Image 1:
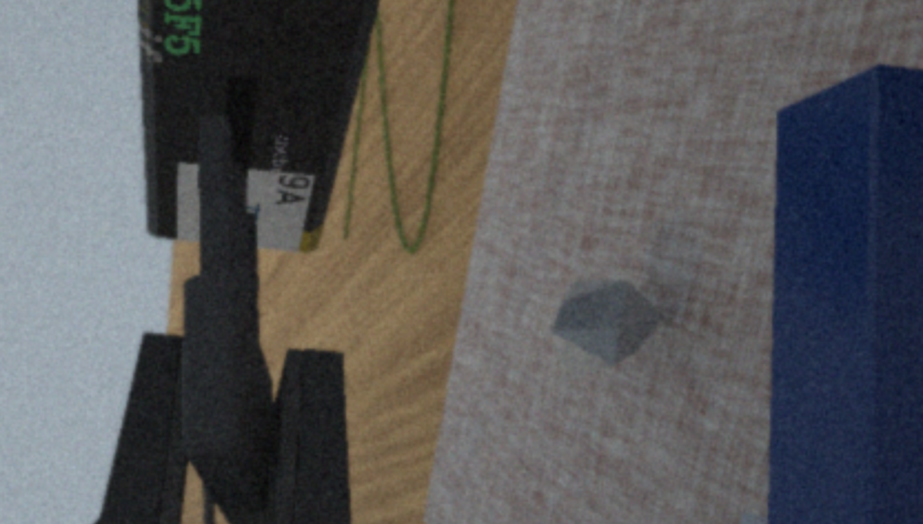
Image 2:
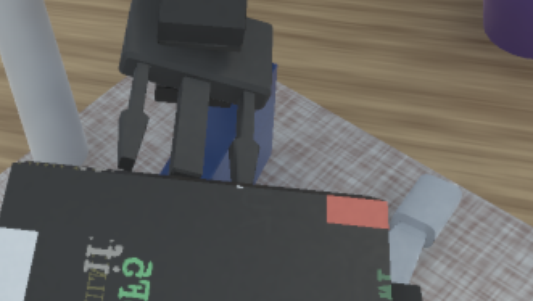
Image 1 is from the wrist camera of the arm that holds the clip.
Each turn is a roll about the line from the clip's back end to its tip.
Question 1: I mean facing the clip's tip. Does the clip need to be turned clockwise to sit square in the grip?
No
